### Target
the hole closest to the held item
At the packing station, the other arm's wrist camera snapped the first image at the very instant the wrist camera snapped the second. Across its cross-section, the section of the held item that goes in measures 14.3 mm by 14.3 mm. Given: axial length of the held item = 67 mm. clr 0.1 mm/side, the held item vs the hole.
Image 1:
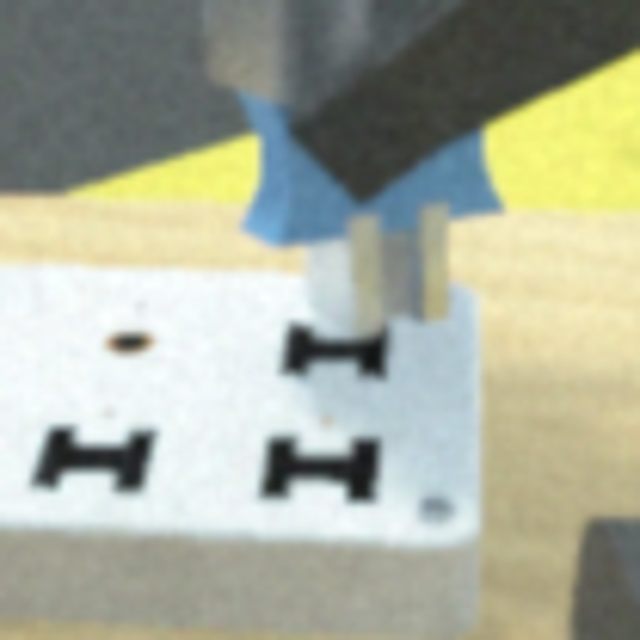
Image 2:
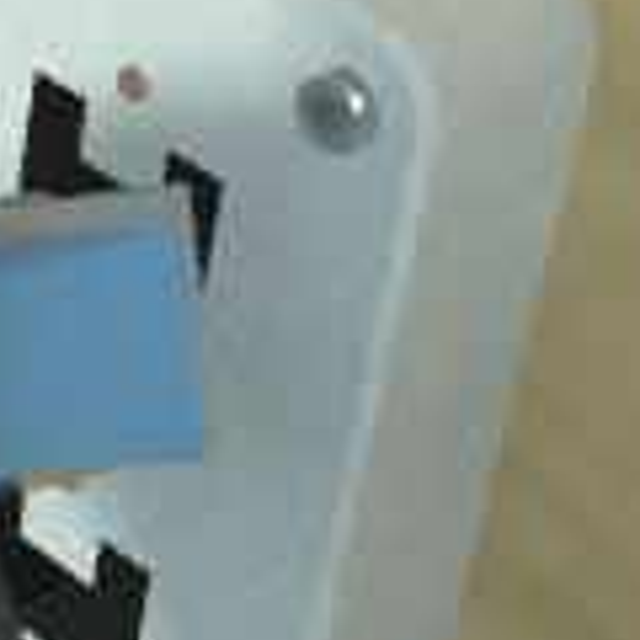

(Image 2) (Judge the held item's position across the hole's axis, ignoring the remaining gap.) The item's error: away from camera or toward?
Toward the camera.
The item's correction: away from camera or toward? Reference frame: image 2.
Away from the camera.
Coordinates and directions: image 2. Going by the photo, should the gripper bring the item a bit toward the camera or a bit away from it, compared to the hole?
A bit away from the camera, 3.5 mm.
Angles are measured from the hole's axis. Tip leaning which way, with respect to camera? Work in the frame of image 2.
Away from the camera.
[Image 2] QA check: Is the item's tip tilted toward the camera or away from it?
The tip is tilted 7.5° away from the camera.
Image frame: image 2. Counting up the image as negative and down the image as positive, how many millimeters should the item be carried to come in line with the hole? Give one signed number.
-4.4 mm
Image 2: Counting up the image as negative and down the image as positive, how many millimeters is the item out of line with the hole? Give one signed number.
+4.4 mm
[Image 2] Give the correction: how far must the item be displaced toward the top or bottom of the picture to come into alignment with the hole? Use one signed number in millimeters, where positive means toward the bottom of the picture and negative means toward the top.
-4.4 mm
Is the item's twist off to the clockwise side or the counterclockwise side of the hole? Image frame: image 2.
counterclockwise
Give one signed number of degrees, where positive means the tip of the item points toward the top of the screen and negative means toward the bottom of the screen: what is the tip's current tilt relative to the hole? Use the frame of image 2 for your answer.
-10.0
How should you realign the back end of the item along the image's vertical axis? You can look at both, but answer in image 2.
Tilt it down
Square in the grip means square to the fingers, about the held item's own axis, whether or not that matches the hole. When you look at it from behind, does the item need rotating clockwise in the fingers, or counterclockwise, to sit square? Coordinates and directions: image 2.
clockwise
